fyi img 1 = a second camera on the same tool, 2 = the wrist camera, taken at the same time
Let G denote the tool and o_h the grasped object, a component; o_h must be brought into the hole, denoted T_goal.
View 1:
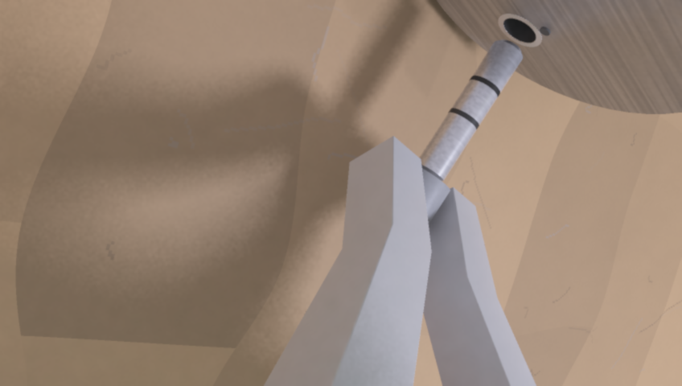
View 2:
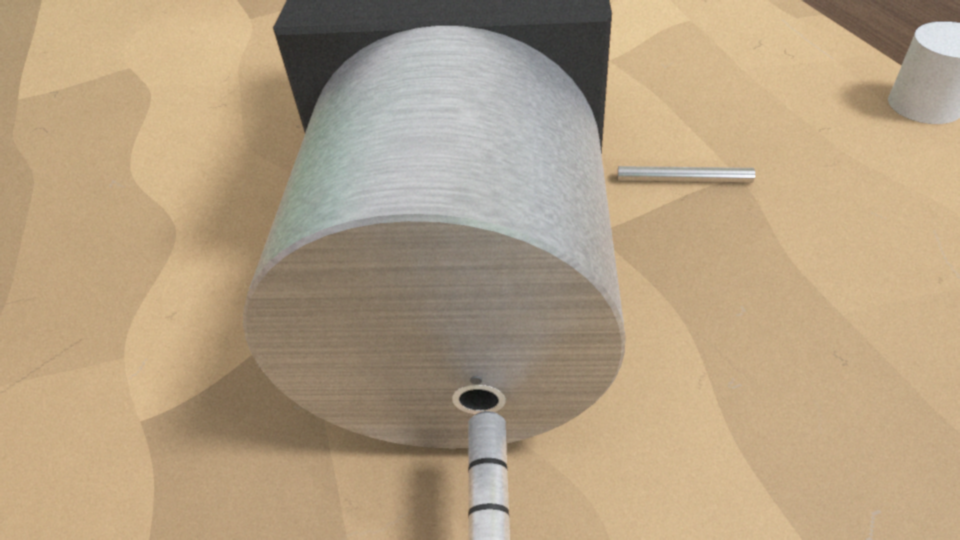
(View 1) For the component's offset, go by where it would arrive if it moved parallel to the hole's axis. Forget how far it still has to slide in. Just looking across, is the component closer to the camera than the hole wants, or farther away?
farther away
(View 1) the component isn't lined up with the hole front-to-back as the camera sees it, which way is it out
back, away from the camera
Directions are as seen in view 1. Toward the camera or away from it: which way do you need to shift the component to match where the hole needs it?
Toward
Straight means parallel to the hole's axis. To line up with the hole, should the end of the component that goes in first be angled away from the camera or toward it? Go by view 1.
away
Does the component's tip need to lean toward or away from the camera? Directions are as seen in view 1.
It needs to lean away from the camera.
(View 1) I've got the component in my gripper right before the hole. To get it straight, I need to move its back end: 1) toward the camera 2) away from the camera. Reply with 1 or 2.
1
